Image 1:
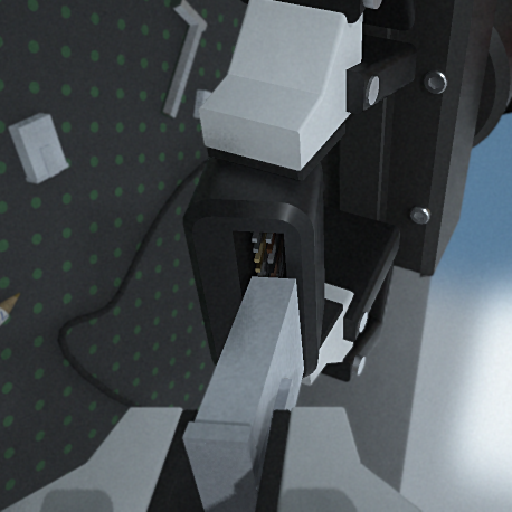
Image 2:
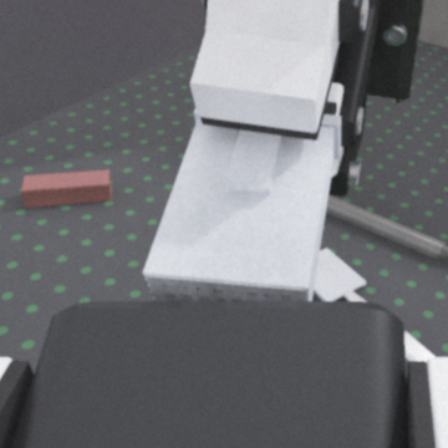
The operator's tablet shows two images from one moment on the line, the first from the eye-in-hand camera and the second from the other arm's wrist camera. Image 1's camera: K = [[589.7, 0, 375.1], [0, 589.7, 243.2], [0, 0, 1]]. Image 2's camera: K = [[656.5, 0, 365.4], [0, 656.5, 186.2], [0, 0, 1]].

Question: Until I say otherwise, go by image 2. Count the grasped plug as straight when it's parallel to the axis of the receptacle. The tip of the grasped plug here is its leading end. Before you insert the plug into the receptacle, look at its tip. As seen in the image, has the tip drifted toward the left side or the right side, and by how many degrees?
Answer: The left side, 5 degrees

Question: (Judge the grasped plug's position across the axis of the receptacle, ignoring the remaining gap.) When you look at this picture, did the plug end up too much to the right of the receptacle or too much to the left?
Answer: left

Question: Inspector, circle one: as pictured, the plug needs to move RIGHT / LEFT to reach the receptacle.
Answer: Right

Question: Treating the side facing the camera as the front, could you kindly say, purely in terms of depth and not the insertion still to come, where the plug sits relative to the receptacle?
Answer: In front of it

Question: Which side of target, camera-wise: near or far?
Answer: Near.

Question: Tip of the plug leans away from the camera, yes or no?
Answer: No

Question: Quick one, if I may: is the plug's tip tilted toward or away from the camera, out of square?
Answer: Toward

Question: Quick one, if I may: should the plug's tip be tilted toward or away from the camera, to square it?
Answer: Away
